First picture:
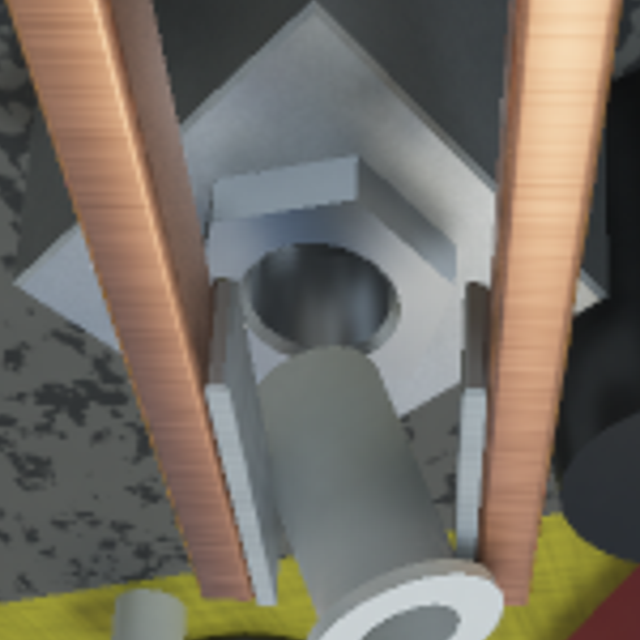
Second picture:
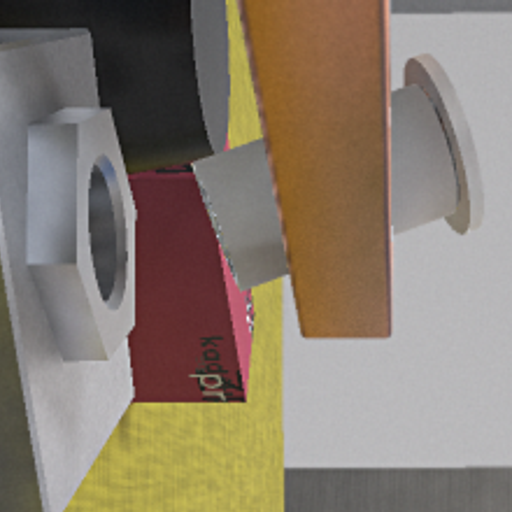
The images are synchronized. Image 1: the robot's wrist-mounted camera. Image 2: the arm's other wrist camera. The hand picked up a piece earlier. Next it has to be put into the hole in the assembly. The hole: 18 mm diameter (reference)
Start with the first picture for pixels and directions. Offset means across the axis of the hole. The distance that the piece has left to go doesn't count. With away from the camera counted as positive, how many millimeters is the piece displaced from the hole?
-1.2 mm
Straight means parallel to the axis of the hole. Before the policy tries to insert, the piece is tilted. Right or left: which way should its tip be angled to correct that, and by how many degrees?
Right, 22 degrees
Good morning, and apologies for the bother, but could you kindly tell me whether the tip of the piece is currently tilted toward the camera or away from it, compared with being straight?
Away
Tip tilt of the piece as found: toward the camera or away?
As found, the tip is tilted 3° away from the camera.
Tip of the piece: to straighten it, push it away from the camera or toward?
Toward
